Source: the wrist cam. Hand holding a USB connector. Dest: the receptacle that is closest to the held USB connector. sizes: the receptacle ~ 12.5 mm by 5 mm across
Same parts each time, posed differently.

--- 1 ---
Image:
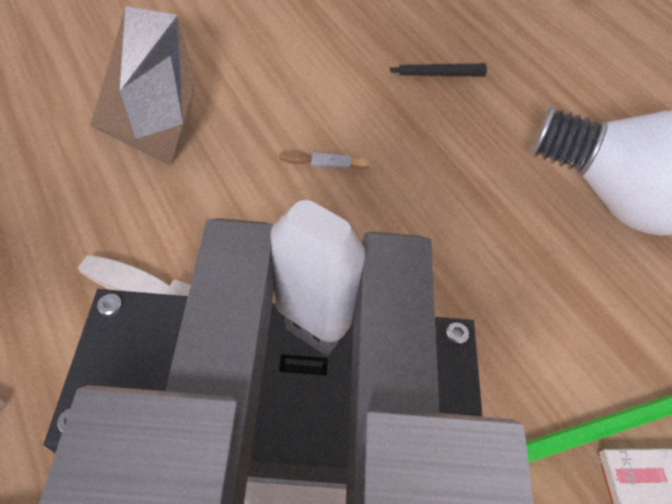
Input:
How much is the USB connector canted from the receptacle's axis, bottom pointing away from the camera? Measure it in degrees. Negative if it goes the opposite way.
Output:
0
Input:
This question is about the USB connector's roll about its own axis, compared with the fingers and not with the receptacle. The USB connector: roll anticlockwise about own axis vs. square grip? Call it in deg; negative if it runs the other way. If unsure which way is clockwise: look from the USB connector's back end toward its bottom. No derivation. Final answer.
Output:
-30
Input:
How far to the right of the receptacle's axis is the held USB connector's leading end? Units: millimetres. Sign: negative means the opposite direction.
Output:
+1.6
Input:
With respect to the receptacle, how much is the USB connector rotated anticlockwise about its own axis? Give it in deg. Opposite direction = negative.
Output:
-30
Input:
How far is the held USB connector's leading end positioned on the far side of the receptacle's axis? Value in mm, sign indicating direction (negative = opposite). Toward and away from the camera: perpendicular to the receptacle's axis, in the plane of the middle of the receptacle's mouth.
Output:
+0.1
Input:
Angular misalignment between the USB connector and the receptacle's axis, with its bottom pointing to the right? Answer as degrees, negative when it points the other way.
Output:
0
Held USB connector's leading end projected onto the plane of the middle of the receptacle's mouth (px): (309, 364)

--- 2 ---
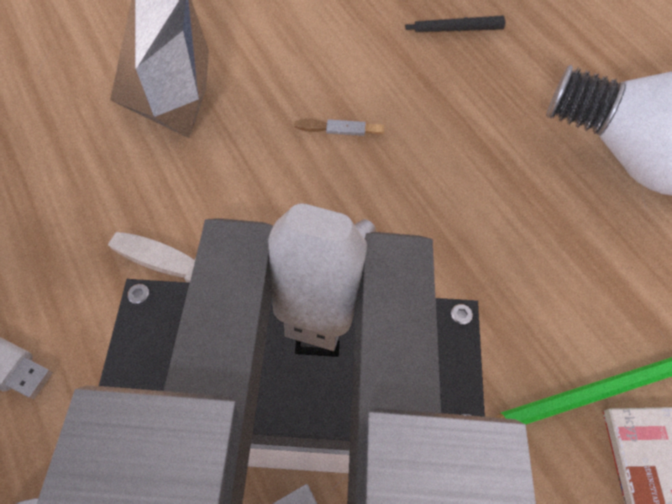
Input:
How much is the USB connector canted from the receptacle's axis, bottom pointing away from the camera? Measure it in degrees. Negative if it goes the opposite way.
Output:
-6
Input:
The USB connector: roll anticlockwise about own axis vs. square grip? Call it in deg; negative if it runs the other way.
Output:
-13
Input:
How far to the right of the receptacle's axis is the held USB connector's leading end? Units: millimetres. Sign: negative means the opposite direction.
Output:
-1.2
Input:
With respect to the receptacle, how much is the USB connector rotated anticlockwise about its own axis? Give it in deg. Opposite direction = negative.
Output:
-13
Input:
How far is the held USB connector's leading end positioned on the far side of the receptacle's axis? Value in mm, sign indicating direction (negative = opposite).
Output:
-5.6
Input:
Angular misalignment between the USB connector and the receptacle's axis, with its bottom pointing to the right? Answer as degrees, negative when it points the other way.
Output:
-4
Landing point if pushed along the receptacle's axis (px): (314, 367)

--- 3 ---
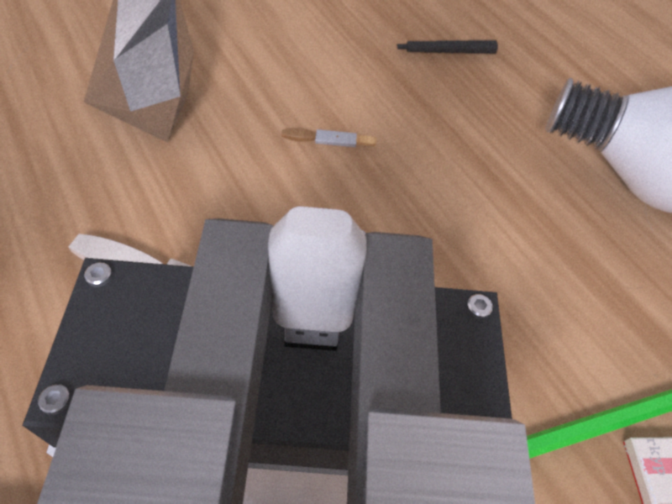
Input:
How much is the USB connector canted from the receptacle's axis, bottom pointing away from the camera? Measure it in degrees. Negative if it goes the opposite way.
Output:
0
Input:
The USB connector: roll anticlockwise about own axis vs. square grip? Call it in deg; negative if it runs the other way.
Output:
0
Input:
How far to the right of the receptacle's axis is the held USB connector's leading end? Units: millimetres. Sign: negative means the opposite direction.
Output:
0.0
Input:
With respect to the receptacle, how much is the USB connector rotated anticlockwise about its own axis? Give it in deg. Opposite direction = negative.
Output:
0
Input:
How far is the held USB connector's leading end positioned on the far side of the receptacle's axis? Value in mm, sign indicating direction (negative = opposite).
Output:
0.0
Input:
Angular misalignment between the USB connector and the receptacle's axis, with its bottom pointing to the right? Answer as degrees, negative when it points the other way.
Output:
0
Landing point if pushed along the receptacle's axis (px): (311, 339)

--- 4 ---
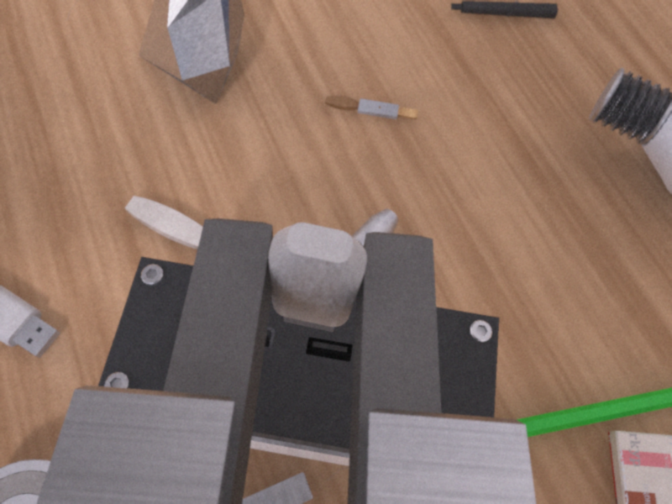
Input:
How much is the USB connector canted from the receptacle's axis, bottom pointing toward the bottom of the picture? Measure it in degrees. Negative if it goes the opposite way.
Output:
0
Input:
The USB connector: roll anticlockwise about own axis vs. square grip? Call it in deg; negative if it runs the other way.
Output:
-7
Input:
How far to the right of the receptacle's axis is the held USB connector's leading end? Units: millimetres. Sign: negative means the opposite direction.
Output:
-5.1
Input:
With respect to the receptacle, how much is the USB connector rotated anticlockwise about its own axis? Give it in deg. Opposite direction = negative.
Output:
-2
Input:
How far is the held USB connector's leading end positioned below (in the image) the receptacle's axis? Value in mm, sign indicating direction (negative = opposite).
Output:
-2.3
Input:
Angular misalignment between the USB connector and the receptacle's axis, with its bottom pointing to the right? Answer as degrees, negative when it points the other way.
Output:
-3
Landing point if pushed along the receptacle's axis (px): (310, 340)

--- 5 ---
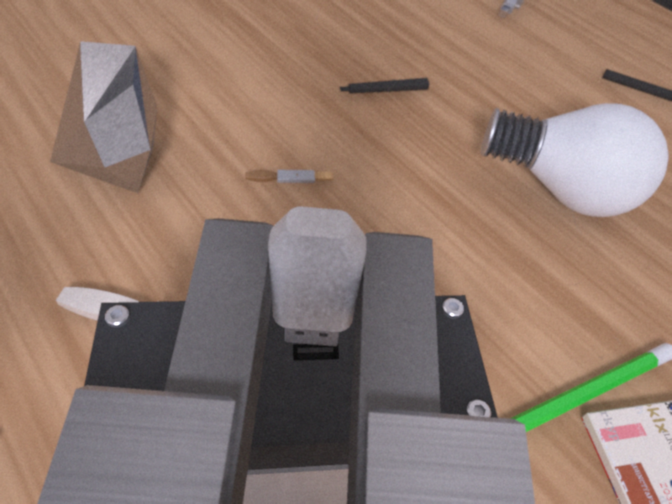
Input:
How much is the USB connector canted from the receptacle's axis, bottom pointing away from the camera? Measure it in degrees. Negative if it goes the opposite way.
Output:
+4
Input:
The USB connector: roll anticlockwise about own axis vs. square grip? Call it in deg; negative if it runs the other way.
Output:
0
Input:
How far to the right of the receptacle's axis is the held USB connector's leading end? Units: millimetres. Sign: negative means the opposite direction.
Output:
-1.5
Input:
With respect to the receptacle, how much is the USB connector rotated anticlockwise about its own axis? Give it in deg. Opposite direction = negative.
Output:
-8
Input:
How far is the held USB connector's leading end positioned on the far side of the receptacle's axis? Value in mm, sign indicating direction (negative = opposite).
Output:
-6.9
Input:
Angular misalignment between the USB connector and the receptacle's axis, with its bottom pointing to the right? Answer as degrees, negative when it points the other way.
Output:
+1
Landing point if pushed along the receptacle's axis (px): (307, 374)

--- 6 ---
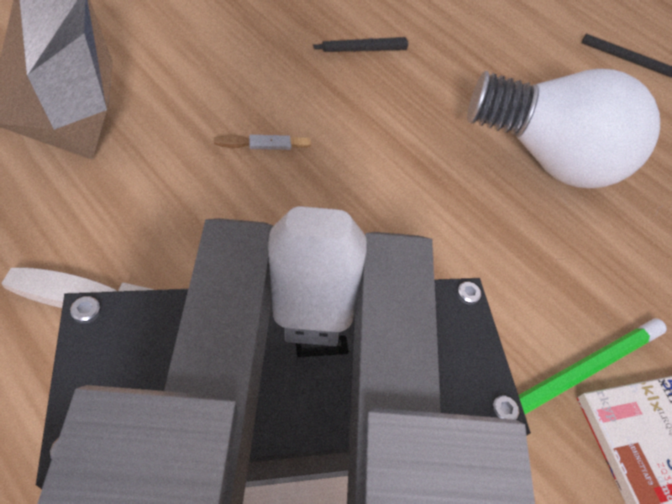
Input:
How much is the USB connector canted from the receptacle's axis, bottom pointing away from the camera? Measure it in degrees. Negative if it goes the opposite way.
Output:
+2
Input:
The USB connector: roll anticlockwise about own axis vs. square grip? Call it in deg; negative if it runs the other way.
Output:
0
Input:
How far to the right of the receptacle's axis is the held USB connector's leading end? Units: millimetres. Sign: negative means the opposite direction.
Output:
-3.1
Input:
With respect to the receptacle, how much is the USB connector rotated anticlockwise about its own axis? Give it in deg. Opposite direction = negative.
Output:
-11
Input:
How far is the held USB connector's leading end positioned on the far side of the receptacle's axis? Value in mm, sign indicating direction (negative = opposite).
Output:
+0.2
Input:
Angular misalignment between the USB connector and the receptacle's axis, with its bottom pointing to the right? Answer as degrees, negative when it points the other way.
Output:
+5
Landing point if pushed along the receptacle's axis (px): (310, 341)

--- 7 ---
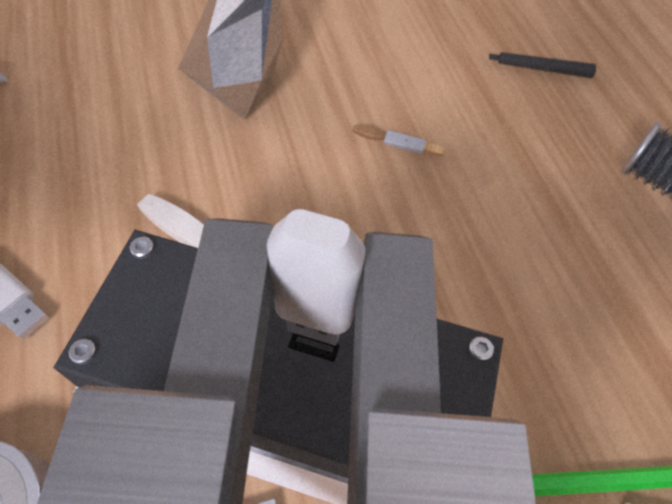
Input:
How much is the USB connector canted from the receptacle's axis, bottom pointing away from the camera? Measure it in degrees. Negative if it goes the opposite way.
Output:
0
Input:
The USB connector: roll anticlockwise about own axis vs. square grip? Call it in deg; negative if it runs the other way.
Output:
-13
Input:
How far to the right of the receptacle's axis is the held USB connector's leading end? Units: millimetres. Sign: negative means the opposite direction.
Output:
0.0
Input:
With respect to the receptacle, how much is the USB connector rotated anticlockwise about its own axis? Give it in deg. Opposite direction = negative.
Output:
0
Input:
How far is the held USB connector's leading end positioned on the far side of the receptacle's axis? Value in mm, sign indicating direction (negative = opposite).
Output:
-0.2
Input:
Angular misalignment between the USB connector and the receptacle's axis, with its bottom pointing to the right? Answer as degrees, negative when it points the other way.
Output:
0
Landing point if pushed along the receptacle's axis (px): (313, 346)

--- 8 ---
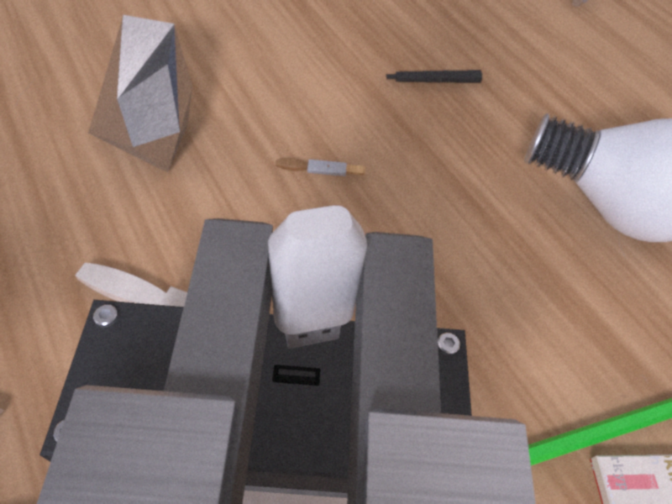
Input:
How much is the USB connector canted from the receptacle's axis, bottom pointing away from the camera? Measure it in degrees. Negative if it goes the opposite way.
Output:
0
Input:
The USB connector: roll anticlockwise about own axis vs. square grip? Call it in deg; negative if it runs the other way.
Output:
+17
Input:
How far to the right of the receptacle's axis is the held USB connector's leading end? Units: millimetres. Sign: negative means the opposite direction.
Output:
+3.4
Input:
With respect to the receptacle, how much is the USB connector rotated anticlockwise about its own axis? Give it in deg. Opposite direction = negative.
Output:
+17
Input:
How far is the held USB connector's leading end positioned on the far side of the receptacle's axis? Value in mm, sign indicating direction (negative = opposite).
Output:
+1.5
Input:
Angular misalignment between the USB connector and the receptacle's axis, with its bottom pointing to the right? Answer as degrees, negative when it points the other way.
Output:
0
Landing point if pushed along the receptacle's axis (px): (309, 370)
